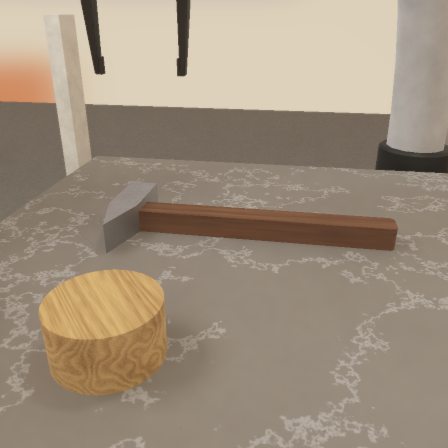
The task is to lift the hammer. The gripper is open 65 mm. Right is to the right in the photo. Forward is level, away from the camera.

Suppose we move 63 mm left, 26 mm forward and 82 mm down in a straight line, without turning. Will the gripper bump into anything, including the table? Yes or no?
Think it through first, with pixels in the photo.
Path of the gripper's tip: (140, 75) to (86, 160)
Height above the table: 127 mm to 45 mm
Nothing is in the way.
Answer: No
